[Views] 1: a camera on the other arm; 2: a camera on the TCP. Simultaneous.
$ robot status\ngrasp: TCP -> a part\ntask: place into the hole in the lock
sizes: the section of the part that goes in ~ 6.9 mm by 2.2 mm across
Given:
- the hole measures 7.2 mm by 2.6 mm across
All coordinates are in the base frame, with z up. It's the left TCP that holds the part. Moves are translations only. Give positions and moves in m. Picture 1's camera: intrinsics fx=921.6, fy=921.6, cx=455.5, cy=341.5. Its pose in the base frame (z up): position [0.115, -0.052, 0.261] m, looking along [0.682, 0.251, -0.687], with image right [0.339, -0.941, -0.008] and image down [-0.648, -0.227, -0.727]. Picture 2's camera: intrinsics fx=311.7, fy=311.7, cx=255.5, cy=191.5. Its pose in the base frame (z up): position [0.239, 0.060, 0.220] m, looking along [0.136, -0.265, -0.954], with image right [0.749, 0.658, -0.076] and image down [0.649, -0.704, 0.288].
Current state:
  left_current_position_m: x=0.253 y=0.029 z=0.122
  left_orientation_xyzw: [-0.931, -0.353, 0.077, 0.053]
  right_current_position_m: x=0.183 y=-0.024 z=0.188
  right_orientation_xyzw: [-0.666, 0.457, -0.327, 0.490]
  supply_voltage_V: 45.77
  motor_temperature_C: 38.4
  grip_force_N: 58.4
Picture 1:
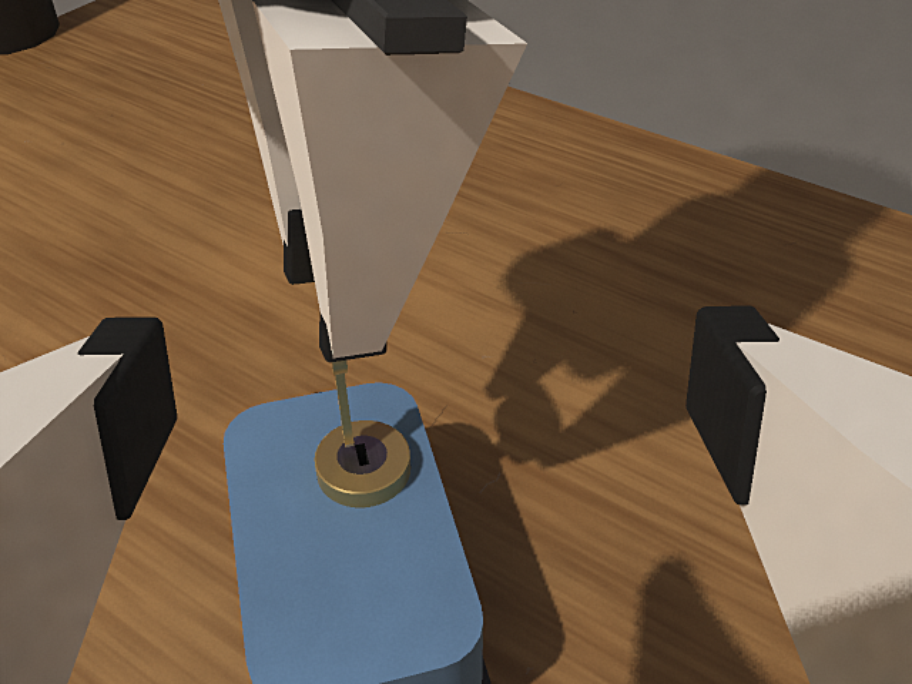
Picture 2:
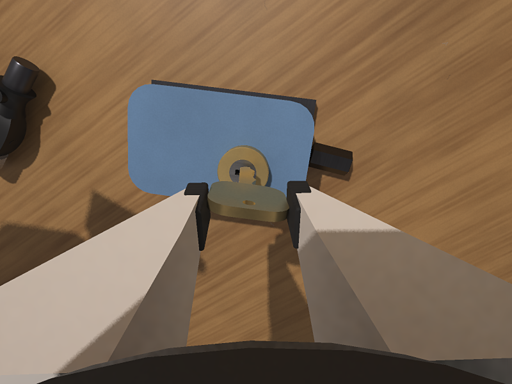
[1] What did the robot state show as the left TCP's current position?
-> x=0.253 y=0.029 z=0.122
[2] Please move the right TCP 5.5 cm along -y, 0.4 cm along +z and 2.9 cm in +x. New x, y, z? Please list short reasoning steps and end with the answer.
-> Now at x=0.183 y=-0.024 z=0.188
Move by x=0.029 y=-0.055 z=0.004
x: 0.183 + 0.029 = 0.212
y: -0.024 - 0.055 = -0.079
z: 0.188 + 0.004 = 0.192
Final answer: x=0.212 y=-0.079 z=0.192
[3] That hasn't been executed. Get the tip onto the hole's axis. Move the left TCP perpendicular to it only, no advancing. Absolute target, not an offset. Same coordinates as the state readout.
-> x=0.253 y=0.025 z=0.122
